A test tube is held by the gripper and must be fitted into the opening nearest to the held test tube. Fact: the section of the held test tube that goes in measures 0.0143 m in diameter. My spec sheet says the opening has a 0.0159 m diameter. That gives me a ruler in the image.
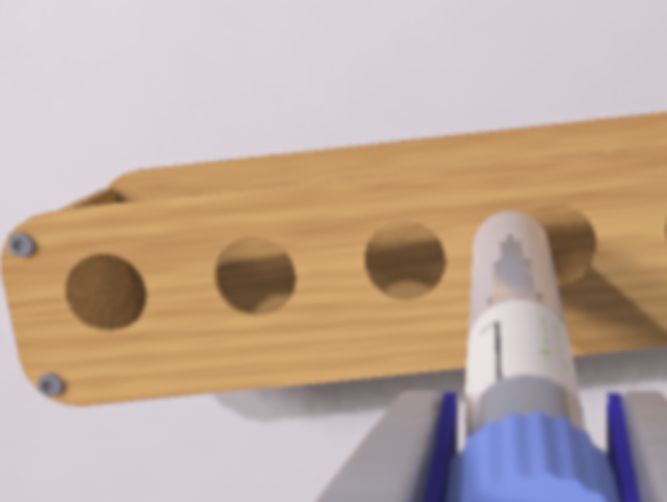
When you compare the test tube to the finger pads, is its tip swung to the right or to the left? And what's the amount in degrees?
2 deg left
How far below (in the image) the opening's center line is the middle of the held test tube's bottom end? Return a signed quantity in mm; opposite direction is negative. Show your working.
Tip at [510, 246], opening at [556, 245]
Gap along the axis ≈ 1.5 mm
Pushed straight in, it lands at [510, 244]
Its miss has a component of 0.3 px toward the top of the picture
Scale that way ≈ 5.08 px/mm
Offset = 0.3 / 5.08 = 0.1 mm
Answer: -0.1
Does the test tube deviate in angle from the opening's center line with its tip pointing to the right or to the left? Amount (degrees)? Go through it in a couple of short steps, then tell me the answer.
Tip at [510, 246]
50 mm back along its center line: [517, 334]
If it were straight, that would be at [505, 324]
The difference has a component of 12.5 px to the right
At about 6.8 px/mm, that's 12.5 / 6.8 = 1.8 mm
Its tail end leans asin(1.8 / 50) = 2° that way, so its tip points to the left
Answer: 2 deg left
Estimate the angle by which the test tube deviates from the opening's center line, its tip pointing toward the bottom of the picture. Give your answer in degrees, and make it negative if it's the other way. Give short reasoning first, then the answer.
Tip at [510, 246]
50 mm back along its center line: [517, 334]
If it were straight, that would be at [505, 324]
The difference has a component of 10.4 px toward the bottom of the picture
At about 6.52 px/mm, that's 10.4 / 6.52 = 1.6 mm
Its tail end leans asin(1.6 / 50) = 2° that way, so its tip points toward the top of the picture
Answer: -2
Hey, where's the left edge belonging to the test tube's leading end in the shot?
[477, 246]
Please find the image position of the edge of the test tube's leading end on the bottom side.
[510, 278]
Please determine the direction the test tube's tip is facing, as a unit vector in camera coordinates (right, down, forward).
[-0.04, -0.24, 0.97]
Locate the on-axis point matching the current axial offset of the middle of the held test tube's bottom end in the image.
[556, 246]
